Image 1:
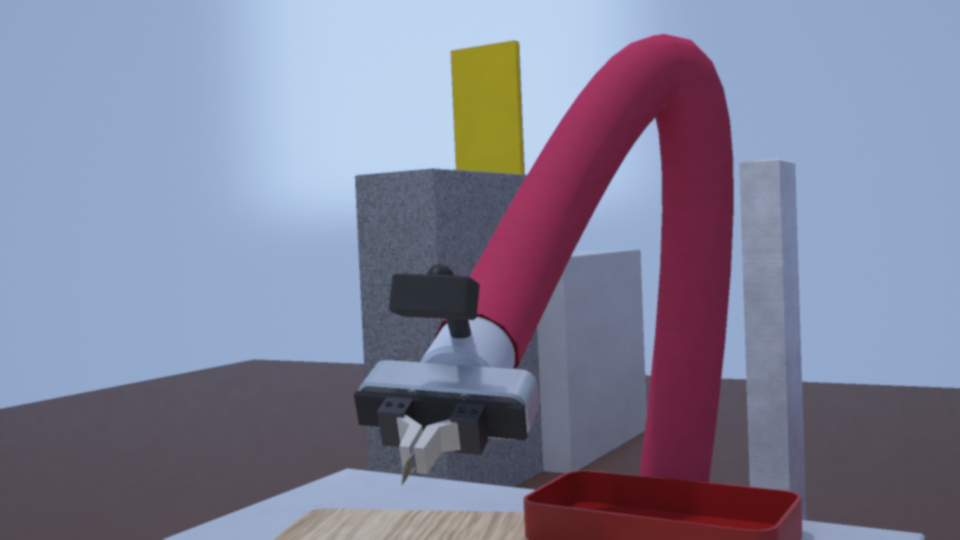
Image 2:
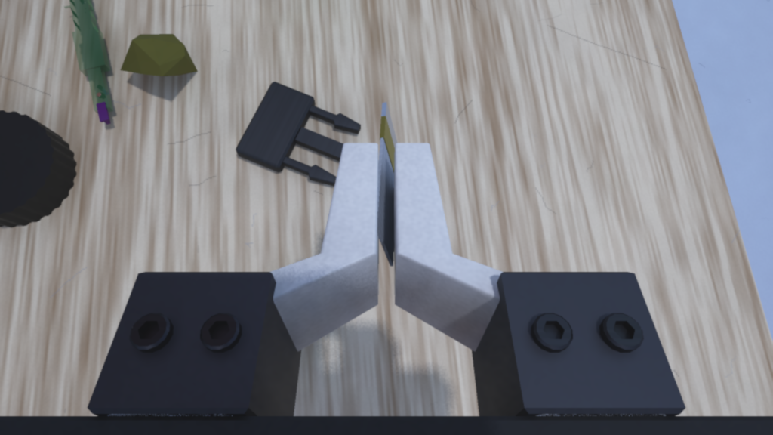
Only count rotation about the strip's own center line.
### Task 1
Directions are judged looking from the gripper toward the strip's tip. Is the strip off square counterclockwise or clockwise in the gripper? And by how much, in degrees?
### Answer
Counterclockwise, 12 deg
